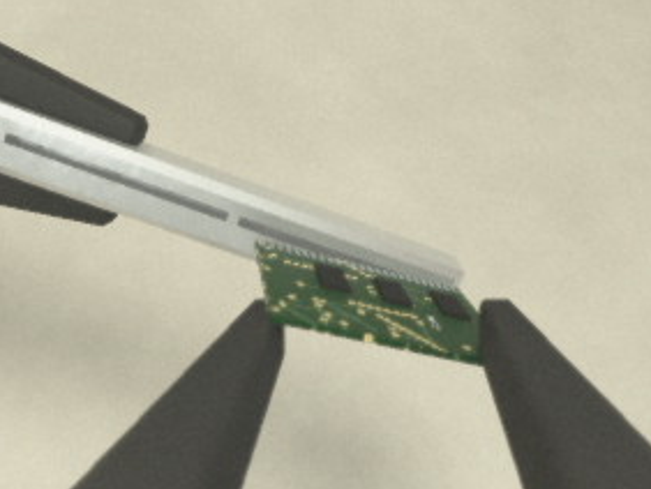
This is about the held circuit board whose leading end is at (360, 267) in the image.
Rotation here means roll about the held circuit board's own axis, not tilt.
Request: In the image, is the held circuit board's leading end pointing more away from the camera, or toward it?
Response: Away
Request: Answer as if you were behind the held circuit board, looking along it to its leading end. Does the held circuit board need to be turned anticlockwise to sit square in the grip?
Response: Yes
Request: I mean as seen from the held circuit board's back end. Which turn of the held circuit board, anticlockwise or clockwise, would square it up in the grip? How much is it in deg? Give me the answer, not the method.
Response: 18.9 deg anticlockwise
